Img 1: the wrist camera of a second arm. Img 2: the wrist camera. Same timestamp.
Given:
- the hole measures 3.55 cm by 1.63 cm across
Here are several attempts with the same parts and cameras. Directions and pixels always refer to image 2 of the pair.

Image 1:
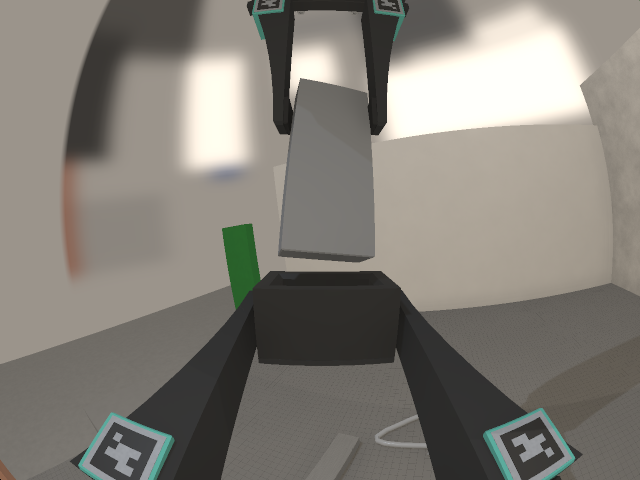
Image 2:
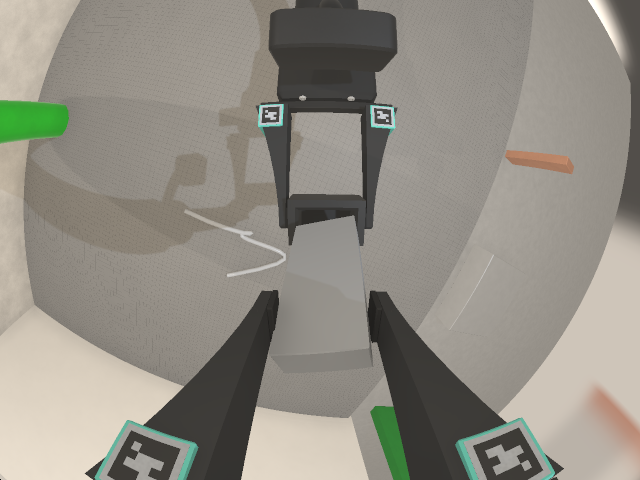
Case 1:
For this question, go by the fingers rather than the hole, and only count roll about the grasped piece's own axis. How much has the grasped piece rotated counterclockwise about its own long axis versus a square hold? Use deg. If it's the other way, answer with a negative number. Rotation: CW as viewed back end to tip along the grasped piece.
14

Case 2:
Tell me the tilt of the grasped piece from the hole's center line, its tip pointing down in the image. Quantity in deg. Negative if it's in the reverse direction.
-17

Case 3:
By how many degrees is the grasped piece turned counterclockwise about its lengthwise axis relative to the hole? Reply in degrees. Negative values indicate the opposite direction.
14

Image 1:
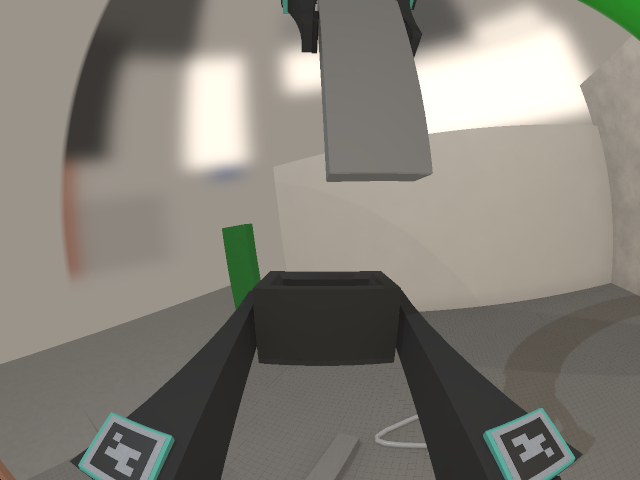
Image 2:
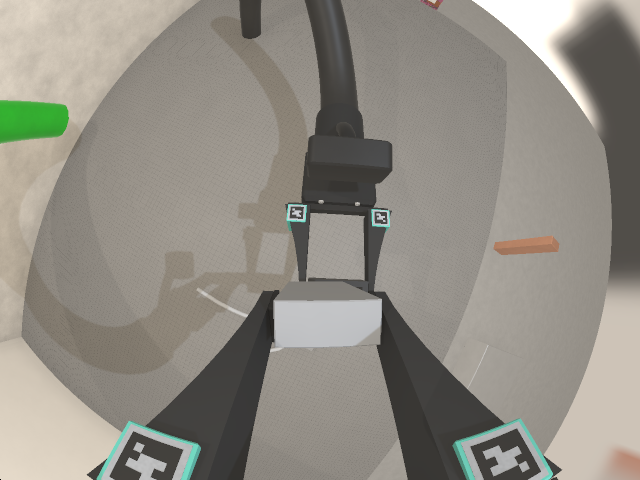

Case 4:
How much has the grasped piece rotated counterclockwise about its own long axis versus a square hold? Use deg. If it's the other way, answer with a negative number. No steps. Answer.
0

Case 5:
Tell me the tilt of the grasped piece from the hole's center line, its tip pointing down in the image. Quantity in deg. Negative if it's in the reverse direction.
-1

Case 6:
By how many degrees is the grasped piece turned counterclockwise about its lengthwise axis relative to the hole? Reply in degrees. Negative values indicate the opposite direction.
3

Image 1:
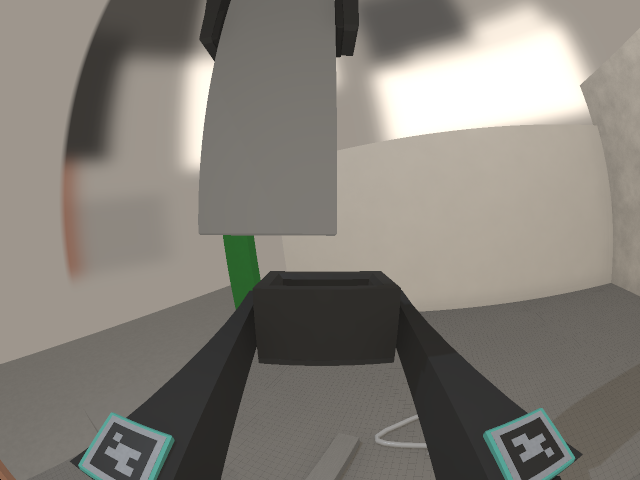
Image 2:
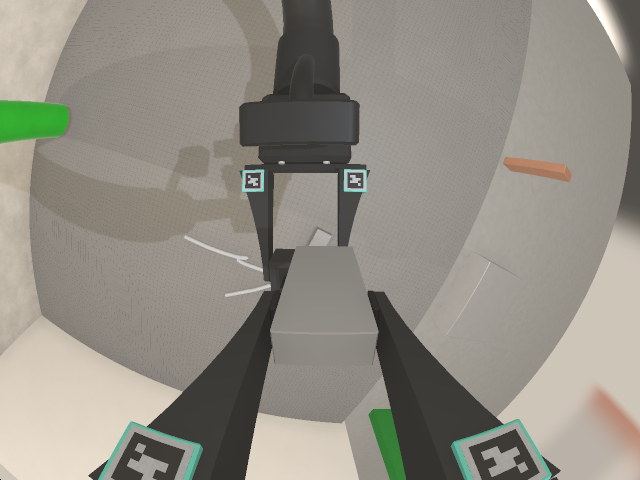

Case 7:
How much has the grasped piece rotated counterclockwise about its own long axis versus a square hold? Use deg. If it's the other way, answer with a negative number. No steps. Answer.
0

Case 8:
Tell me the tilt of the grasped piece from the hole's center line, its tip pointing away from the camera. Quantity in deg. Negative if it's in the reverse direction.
0

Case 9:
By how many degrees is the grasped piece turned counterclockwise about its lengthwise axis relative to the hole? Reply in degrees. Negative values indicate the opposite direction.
0

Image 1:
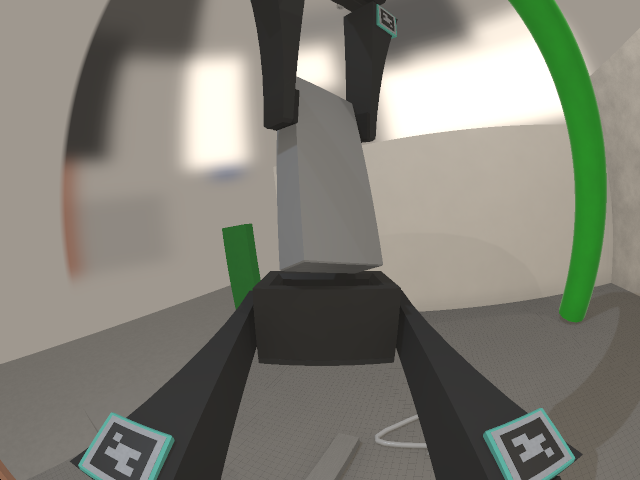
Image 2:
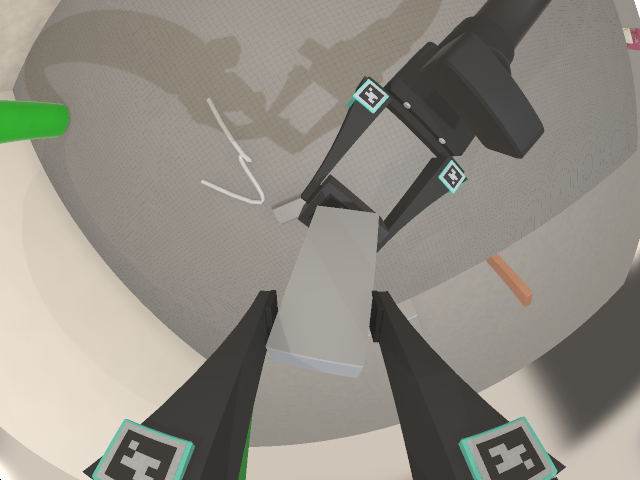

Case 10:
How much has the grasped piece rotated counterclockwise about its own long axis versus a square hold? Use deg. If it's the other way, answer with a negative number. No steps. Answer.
1

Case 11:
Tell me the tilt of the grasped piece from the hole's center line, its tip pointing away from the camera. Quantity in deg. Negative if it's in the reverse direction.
-18

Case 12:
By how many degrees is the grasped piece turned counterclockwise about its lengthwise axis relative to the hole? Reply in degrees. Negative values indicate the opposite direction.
37
